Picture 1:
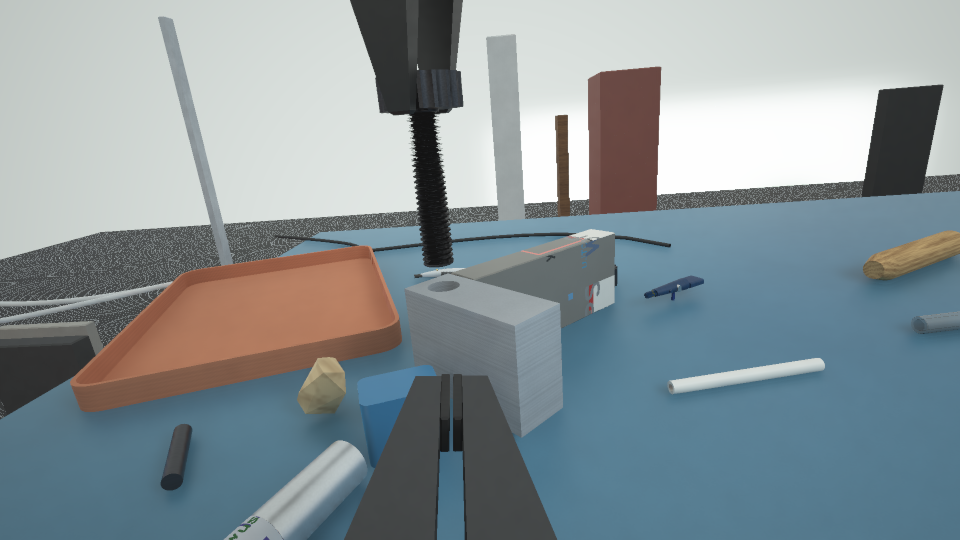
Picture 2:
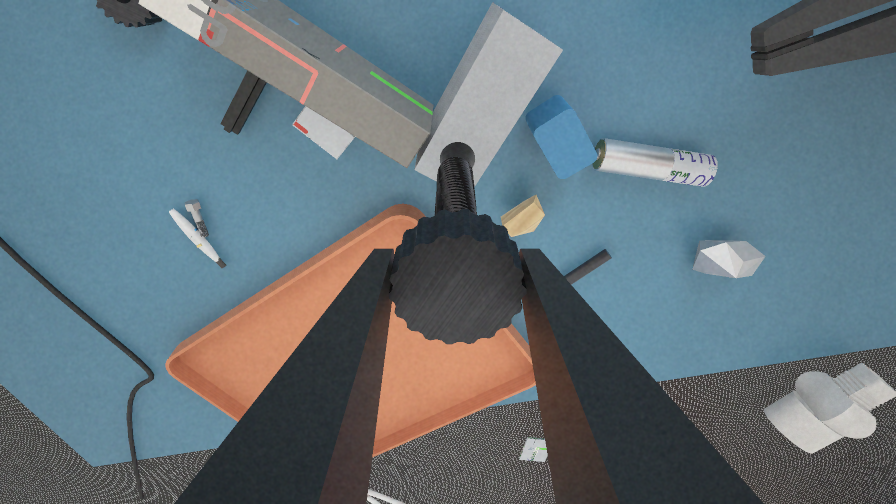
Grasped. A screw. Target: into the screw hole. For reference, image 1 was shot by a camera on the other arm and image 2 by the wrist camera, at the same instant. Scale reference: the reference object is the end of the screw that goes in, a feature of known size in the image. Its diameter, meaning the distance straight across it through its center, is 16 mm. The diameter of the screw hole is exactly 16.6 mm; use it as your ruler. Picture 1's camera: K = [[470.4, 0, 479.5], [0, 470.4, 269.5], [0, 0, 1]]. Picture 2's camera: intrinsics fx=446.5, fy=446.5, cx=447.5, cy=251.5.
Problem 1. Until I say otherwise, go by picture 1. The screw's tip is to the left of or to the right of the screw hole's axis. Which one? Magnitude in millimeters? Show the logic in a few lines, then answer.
Leading end at (438, 263), screw hole at (443, 286)
Gap along the axis ≈ 11.8 mm
Pushed straight in, it lands at (441, 285)
Its miss has a component of 2.4 px left
Scale that way ≈ 1.96 px/mm
Offset = 2.4 / 1.96 = 1.2 mm
=> 1.2 mm left

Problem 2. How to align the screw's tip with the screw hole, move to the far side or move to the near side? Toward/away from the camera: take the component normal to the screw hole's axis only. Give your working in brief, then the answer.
Picture 1: leading end at (438, 263), screw hole at (443, 286)
Picture 2: leading end at (455, 172), screw hole at (457, 159)
Let g be the gap along the axis, d the offset away from picture 1's camera, and s the offset to the right in picture 1
s ≈ -1.2 mm
In picture 1 it looks 11.8 mm out along the axis: 0.95 g + 0.32 d = 11.8
In picture 2 it looks -1.3 mm across the axis (right is positive): -0.94 d - 0.35 s = -1.3
Solving: g = 11.8 mm, d = 1.8 mm
=> near side

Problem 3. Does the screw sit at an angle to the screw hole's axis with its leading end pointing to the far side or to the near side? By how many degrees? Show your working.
If it were straight, the screw would be seen about 74° from end-on
It's seen about 74° from end-on
Its rear end leans 74 - 74 = 0°
=> 0°

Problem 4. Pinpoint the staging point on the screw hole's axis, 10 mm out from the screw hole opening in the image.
(441, 267)

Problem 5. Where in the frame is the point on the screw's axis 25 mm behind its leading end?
(433, 214)

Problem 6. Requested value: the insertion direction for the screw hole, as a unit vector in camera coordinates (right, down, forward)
[0.08, 0.95, 0.30]

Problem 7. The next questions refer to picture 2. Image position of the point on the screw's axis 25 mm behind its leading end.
(455, 196)

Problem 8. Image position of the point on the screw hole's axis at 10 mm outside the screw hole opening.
(457, 167)

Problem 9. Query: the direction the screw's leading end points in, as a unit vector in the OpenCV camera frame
[0.01, -0.53, 0.85]

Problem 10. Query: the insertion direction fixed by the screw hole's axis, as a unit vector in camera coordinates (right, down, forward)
[0.00, -0.53, 0.85]

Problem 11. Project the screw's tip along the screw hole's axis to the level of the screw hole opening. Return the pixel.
(454, 163)
